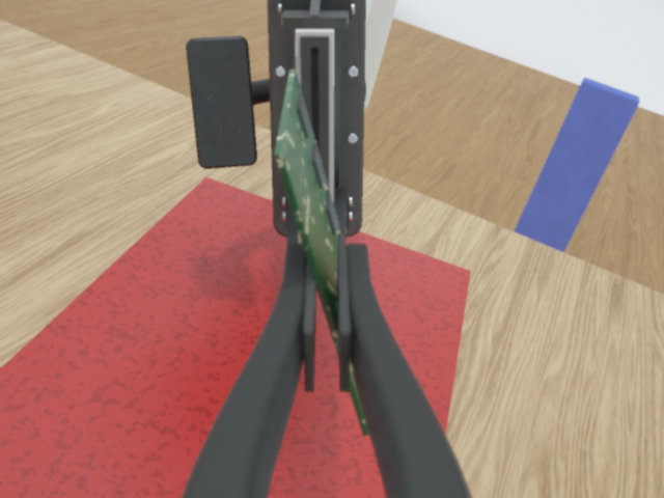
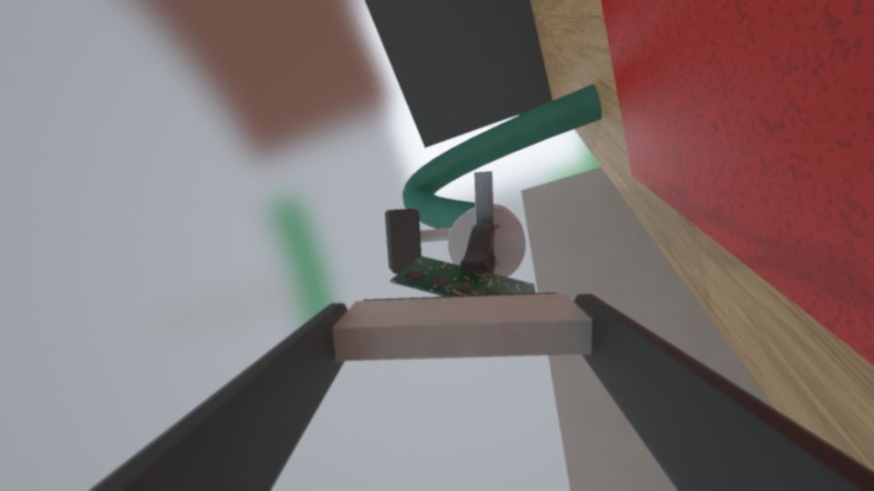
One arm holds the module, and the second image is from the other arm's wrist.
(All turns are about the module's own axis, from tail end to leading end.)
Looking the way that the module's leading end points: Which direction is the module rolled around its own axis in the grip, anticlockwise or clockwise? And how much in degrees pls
Anticlockwise, 15°
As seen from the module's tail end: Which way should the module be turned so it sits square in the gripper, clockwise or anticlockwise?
Clockwise
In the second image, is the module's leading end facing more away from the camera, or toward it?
Toward
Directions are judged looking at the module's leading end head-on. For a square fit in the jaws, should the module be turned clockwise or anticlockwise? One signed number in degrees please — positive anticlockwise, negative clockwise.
15
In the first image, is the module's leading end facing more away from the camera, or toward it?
Away
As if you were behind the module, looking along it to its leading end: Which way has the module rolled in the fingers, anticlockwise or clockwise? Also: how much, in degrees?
Anticlockwise, 15°
